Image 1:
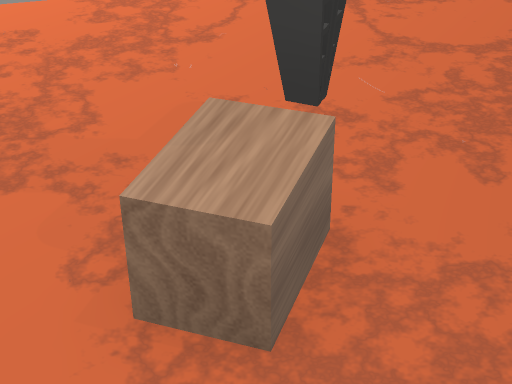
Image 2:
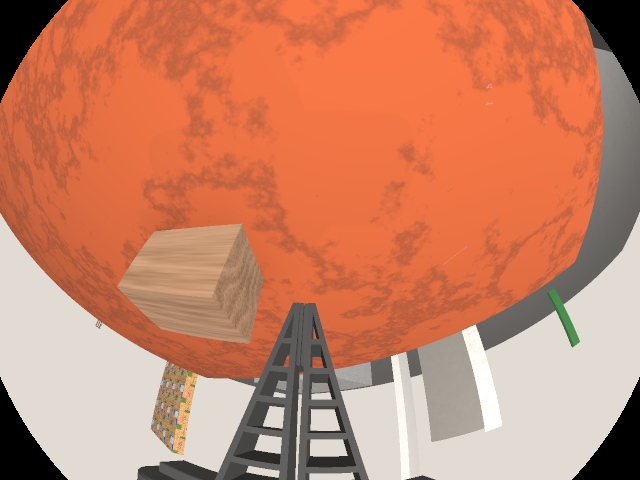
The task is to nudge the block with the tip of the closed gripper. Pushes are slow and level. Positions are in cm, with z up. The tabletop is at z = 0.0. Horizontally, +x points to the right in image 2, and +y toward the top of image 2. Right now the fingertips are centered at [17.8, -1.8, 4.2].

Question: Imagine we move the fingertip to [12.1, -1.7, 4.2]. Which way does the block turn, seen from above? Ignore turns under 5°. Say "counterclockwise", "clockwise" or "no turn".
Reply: no turn
